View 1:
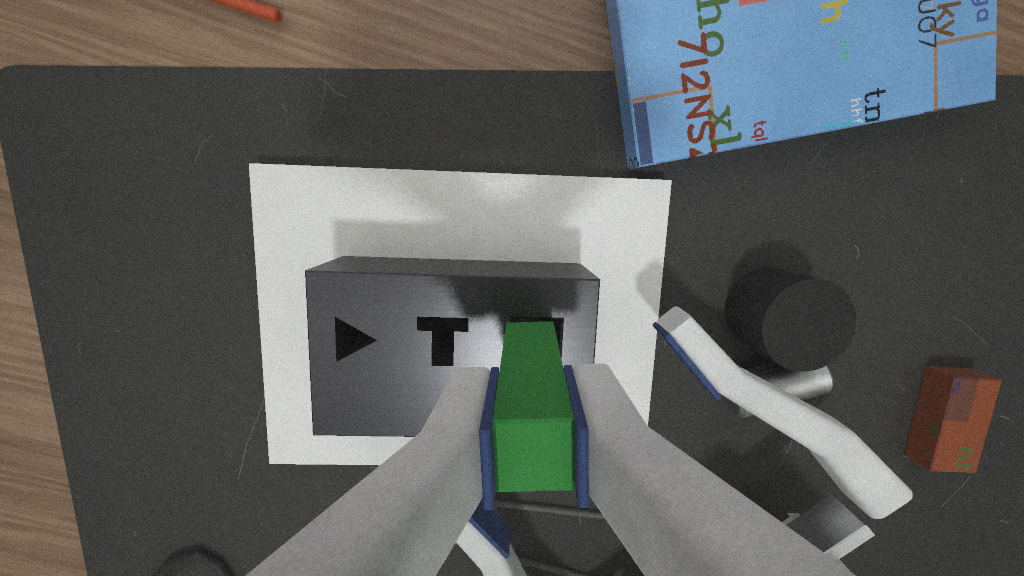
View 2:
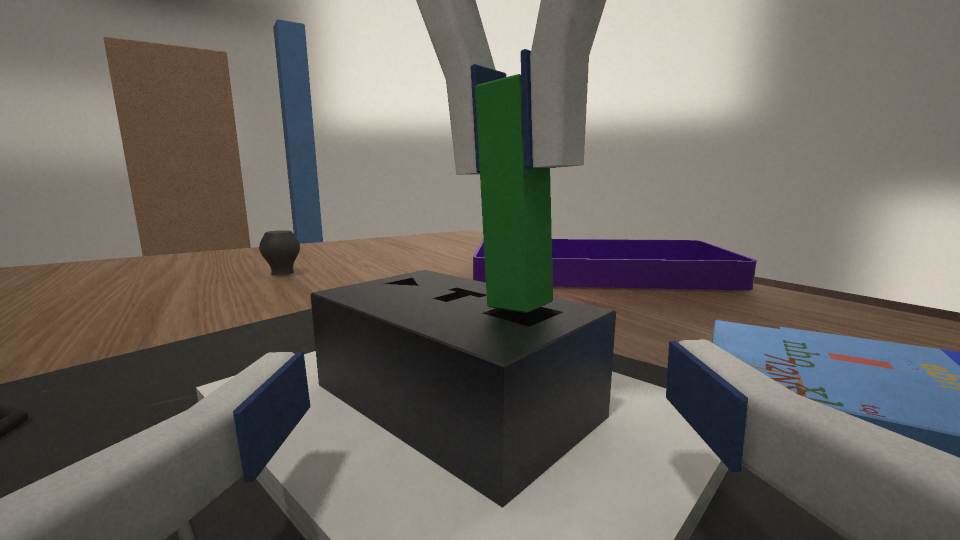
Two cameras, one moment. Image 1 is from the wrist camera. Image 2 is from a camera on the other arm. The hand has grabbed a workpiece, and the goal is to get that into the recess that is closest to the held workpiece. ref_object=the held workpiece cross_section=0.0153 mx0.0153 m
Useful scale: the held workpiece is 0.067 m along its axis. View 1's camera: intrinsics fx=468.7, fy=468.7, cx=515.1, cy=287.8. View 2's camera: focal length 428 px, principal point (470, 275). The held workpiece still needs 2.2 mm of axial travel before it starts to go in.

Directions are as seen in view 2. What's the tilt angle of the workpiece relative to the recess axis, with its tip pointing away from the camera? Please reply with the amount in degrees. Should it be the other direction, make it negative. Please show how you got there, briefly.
If it were straight, the workpiece would be seen about 73° from end-on
It's seen about 75° from end-on
Its tail end leans 75 - 73 = 2° away from the camera, so its tip points toward the camera
Final answer: -2
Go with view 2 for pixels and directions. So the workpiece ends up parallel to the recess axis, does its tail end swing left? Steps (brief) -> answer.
Tip at (520, 304)
50 mm back along its center line: (514, 143)
If it were straight, that would be at (523, 142)
The difference has a component of 9.6 px left
At about 3.38 px/mm, that's 9.6 / 3.38 = 2.8 mm
Its tail end leans asin(2.8 / 50) = 3° that way, so its tip points right
Final answer: no
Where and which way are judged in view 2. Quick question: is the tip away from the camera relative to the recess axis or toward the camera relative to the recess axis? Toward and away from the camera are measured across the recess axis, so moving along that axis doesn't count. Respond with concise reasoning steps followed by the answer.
View 2: tip at (520, 304), recess at (522, 312)
View 1: tip at (530, 343), recess at (534, 344)
Let g be the gap along the axis, d the offset away from view 2's camera, and s the offset to the right in view 2
s ≈ -0.8 mm
In view 2 it looks 2.5 mm out along the axis: 0.95 g + 0.3 d = 2.5
In view 1 it looks -0.4 mm out along the axis: 0.31 g - 0.89 d - 0.33 s = -0.4
Solving: g = 2.2 mm, d = 1.5 mm
Final answer: away
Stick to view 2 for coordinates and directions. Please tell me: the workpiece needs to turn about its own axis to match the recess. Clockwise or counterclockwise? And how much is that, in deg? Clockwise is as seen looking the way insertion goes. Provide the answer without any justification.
clockwise, 4°
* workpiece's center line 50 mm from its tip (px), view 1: (532, 415)
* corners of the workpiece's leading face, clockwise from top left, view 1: (508, 323), (551, 322), (552, 363), (510, 364)
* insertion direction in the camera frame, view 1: [-0.04, -0.19, 0.98]
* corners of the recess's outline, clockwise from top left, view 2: (485, 313), (517, 302), (560, 312), (528, 325)
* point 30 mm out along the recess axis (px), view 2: (524, 218)
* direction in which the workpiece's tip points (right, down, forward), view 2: [0.06, 0.98, 0.20]
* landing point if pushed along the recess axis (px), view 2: (520, 311)
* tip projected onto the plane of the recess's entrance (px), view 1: (530, 341)
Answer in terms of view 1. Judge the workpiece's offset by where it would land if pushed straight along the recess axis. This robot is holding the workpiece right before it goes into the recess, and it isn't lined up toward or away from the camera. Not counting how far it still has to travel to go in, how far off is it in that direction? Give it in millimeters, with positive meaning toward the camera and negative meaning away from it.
+1.1 mm
